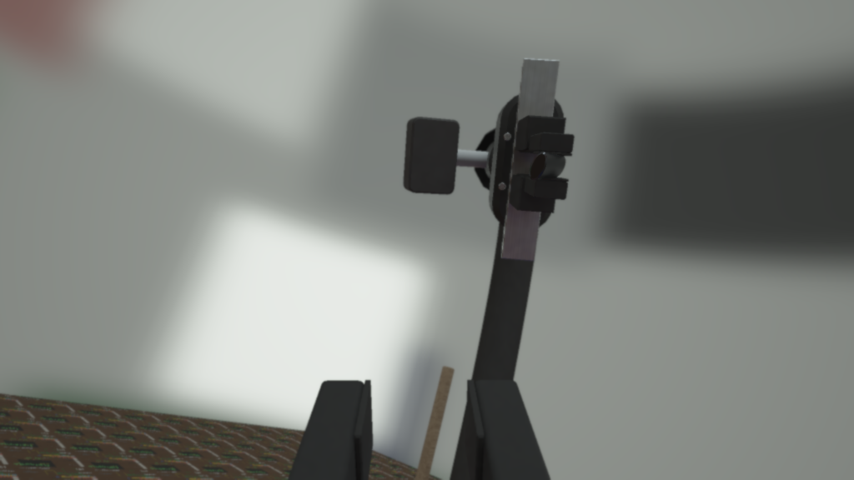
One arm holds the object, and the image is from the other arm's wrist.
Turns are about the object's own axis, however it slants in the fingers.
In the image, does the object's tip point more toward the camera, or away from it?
toward

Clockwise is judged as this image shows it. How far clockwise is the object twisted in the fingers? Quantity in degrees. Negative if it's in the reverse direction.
16.6

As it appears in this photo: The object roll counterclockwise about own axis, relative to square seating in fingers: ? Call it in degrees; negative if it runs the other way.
-16.6

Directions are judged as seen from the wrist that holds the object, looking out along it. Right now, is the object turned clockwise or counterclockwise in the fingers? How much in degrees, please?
16.6 deg counterclockwise
